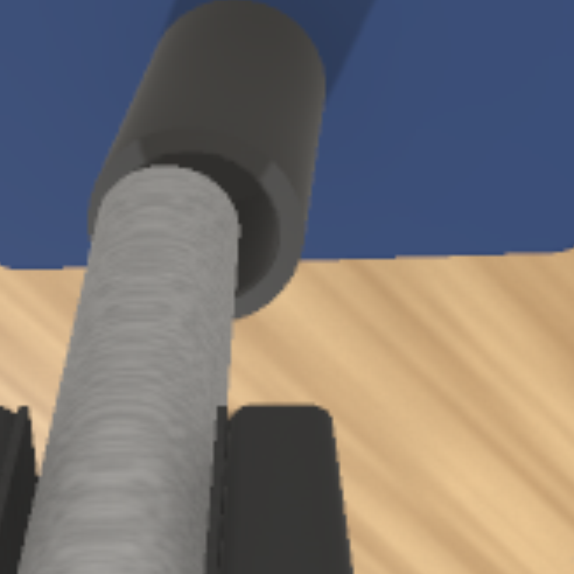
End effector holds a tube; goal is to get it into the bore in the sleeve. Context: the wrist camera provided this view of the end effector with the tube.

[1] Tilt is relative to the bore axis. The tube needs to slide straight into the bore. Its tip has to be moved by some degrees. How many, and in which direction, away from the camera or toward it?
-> 3.6 degrees, away from the camera.

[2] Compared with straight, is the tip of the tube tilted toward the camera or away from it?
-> The tip is tilted 3.6° toward the camera.

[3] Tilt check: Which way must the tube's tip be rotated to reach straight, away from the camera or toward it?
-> The tip must be rotated 3.6° away from the camera.

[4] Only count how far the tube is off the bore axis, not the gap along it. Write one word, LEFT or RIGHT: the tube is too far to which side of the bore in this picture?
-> LEFT

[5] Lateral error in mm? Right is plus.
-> -2.6 mm

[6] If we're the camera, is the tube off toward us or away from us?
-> toward us

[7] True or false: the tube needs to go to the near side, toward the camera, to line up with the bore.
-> False

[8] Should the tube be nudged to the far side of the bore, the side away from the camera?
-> Yes

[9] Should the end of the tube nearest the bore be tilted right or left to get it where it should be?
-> right

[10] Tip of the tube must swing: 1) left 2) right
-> 2

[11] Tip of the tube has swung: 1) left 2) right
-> 1
